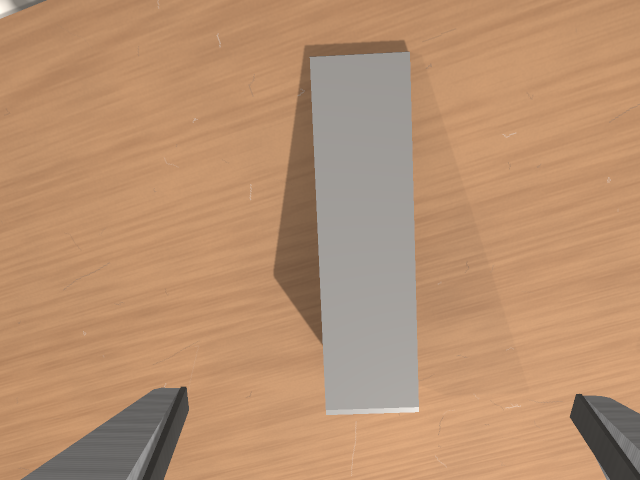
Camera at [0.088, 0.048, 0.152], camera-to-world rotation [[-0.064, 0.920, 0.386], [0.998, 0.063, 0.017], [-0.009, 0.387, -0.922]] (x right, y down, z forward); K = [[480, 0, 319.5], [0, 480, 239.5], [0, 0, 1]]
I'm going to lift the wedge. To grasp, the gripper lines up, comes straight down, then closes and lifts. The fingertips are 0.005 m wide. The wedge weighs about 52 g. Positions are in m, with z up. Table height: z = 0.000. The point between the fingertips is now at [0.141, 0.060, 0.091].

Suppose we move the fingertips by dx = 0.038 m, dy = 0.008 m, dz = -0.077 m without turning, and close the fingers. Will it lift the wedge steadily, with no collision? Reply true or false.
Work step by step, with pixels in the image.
Open fingertips: [275, 330] and [457, 333]
Their height above the table: 0.013 m
Way in: clear.
The fingers overlap it by 0.017 m from their tips.
Width at the pads: 0.029 m
Once gripped, the pads press on it head-on.
Weight: about 52 g
Center of mass: [365, 274], 0.021 m horizontally from the middle of where it's gripped
The pads can hold that.
Answer: true

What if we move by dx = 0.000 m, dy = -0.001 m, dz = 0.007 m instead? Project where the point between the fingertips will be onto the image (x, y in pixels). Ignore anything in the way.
[375, 433]
